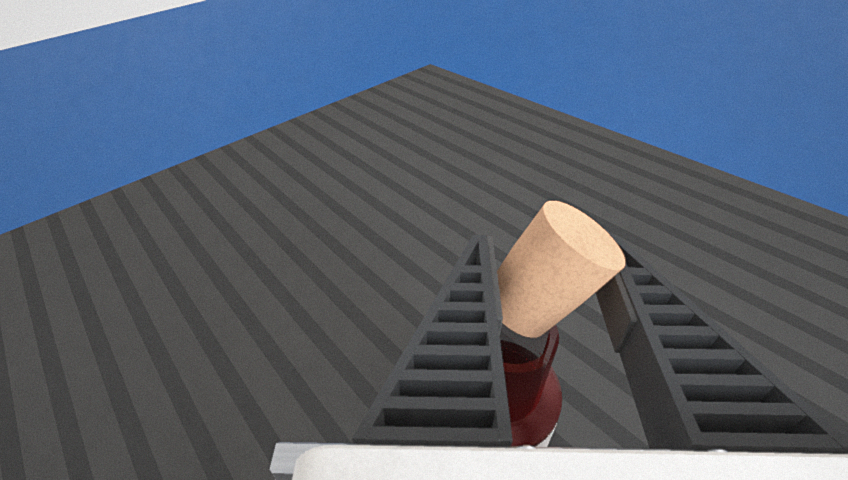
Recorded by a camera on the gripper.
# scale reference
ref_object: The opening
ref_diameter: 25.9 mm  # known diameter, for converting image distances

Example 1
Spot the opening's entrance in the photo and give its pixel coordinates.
(510, 330)

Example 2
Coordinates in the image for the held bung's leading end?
(516, 307)

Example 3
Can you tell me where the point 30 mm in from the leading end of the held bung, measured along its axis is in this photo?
(578, 240)

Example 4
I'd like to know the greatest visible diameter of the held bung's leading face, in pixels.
74 px

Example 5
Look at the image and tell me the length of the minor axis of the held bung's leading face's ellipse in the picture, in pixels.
38 px

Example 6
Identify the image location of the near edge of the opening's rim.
(503, 362)

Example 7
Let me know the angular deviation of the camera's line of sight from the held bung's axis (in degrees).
58°

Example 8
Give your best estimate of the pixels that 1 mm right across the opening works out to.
3.1

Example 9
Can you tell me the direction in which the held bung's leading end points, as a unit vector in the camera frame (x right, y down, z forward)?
[-0.47, 0.70, 0.54]

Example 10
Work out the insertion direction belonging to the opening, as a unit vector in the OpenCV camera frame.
[0.00, 0.73, 0.68]

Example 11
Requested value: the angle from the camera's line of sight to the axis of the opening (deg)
37°

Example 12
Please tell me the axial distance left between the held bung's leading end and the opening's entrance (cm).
1.31 cm

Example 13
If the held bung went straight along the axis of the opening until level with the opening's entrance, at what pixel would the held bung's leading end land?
(510, 332)

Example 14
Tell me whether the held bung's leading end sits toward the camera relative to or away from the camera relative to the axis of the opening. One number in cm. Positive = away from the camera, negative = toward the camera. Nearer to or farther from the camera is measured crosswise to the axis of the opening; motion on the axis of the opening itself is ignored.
-0.10

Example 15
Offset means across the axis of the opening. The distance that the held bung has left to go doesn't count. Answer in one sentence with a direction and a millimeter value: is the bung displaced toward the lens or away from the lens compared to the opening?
It is displaced 1.0 mm toward the lens.

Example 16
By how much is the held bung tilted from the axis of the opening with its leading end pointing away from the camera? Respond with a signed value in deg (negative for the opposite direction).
-14

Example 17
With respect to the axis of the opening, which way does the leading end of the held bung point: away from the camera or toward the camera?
Toward

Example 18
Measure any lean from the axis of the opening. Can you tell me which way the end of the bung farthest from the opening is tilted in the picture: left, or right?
Right

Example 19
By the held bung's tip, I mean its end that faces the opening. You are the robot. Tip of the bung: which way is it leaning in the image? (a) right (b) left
b
